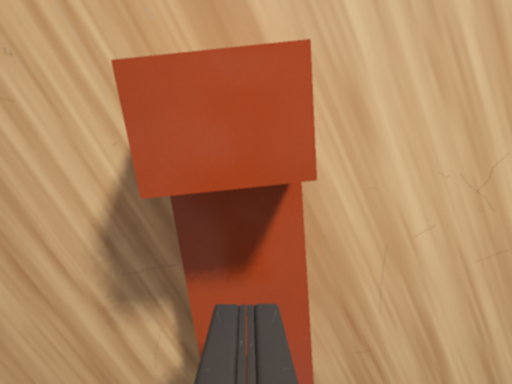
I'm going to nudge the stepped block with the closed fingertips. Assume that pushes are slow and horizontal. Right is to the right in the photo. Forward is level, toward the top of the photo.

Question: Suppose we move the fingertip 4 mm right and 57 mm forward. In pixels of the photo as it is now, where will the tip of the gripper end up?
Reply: (260, 138)

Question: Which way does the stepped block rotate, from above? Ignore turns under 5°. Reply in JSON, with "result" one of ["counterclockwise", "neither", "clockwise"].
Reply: {"result": "neither"}
